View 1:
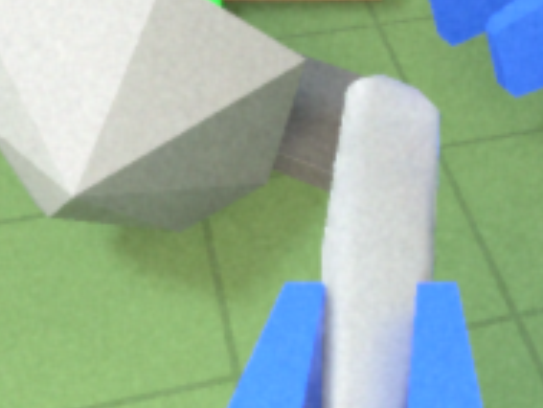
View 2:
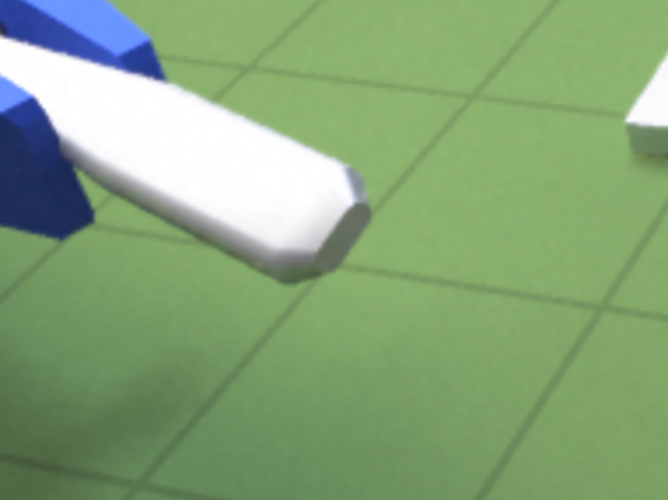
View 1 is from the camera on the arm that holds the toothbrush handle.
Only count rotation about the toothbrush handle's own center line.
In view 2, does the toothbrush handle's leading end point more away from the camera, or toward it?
Toward
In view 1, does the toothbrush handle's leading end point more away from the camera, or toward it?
Away
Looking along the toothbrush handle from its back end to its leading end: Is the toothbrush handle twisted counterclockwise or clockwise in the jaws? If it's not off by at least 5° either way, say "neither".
Clockwise
